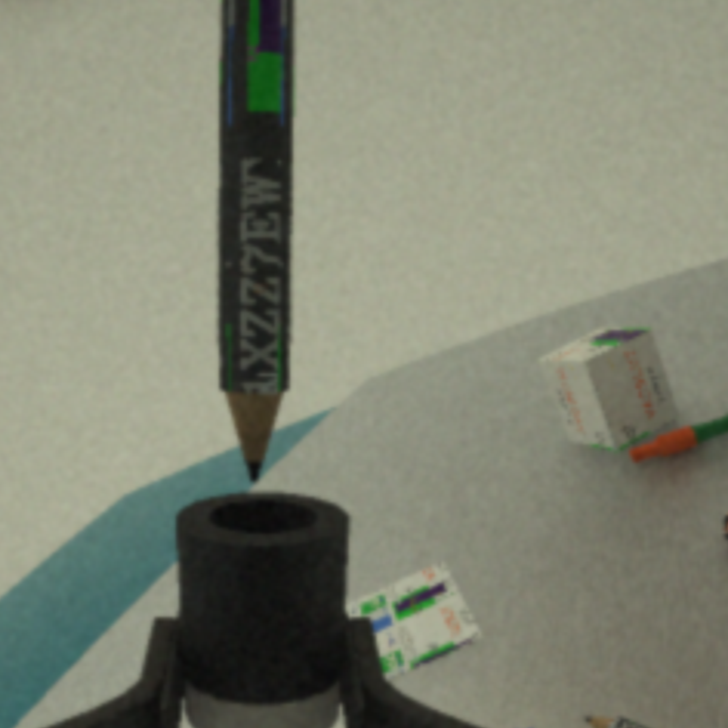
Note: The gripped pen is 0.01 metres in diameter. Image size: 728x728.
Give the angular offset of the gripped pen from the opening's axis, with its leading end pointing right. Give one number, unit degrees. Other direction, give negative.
0
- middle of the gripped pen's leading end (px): [254, 481]
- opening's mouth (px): [262, 515]
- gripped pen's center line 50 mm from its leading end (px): [256, 131]
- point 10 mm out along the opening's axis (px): [262, 447]
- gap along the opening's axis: 4.4 mm
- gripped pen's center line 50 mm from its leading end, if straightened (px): [256, 131]
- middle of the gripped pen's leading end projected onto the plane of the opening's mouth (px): [254, 510]
